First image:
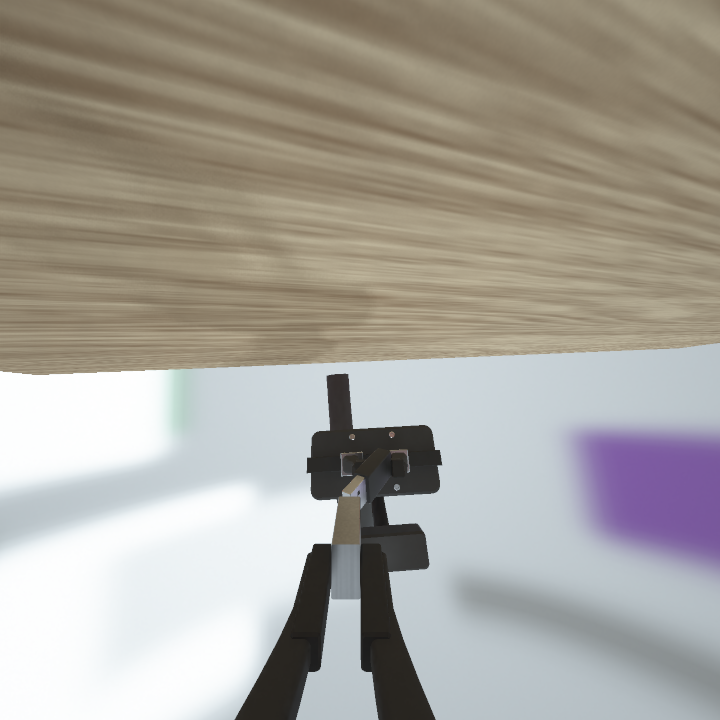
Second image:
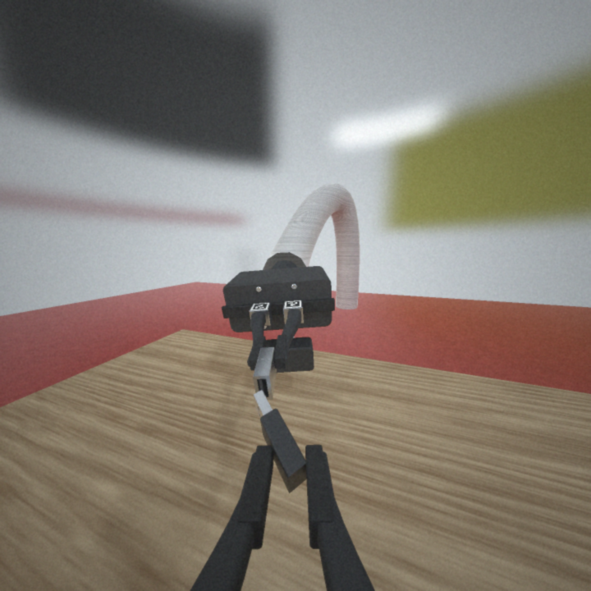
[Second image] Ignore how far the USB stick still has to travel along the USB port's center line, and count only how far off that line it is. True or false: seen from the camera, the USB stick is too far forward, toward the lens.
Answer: False
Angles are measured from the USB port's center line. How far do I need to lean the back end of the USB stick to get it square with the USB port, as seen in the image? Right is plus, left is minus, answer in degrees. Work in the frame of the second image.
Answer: -33°
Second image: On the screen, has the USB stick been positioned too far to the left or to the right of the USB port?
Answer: It has been positioned too far to the left.
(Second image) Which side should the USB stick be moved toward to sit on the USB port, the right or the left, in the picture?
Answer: right
